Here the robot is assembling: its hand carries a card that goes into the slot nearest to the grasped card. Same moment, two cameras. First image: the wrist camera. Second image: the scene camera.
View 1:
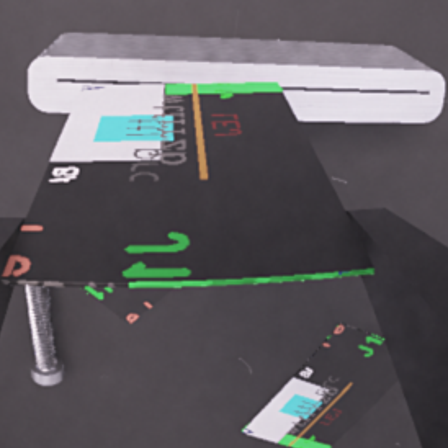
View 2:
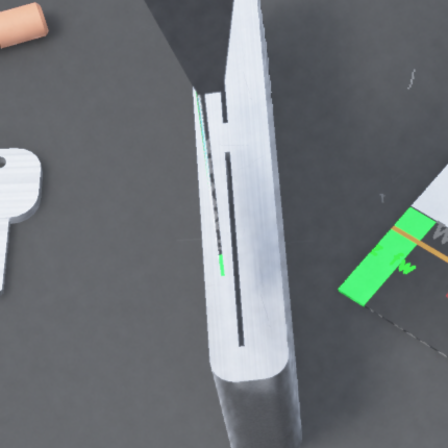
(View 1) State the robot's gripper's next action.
Swing the card's rear end 3° closer to the camera, pivoting on its tip. Roll it 3° clockwise, as seen from its rear end. Shift the card 9.8 mm left and 4.3 mm farther from the camera. Then guide it straight in.
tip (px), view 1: (180, 85)
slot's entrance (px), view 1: (146, 83)
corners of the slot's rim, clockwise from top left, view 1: (59, 78), (233, 84), (233, 88), (59, 82)
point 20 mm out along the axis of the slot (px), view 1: (141, 104)
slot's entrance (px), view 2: (234, 245)
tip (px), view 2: (209, 179)
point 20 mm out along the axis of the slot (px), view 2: (224, 195)
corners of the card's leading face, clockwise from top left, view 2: (195, 92), (199, 92), (224, 271), (220, 271)
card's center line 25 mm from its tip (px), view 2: (201, 108)
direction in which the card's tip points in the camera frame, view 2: [-0.07, 0.53, 0.84]
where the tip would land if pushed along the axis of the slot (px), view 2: (216, 211)
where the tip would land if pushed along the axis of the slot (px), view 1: (180, 73)
